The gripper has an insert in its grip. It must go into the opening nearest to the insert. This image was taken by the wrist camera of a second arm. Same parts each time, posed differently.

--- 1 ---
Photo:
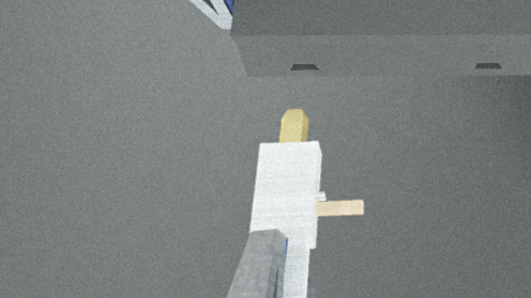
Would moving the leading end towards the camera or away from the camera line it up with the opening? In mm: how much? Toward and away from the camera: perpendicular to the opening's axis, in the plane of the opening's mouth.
towards, 1.9 mm
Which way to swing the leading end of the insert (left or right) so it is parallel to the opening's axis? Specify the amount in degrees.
0°
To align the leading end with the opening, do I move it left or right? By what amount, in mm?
right, 1.3 mm

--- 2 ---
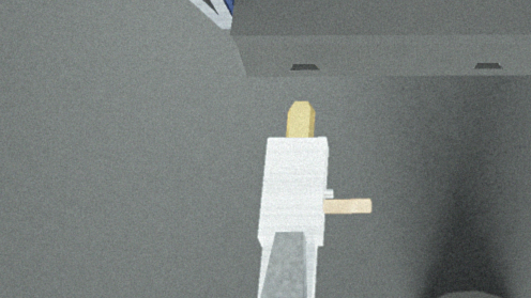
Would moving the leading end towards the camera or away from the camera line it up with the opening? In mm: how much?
0.0 mm
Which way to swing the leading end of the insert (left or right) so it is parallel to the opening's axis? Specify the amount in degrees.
0°
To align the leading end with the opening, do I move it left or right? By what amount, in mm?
0.0 mm

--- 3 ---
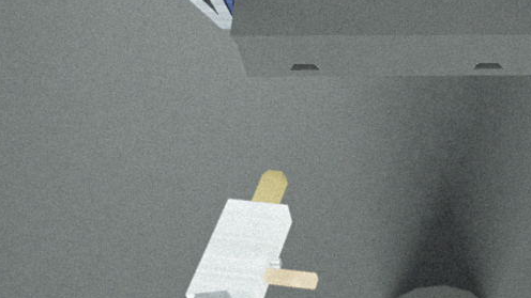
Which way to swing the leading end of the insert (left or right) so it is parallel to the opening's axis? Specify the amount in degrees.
left, 13°
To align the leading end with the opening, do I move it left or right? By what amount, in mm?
right, 4.2 mm

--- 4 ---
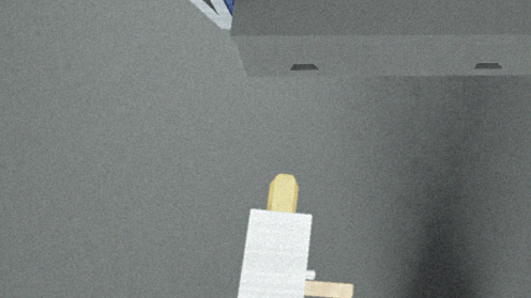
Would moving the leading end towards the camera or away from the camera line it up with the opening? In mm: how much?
towards, 3.7 mm
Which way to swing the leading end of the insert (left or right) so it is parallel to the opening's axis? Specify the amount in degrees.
left, 2°
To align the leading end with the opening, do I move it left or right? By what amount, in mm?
right, 2.1 mm
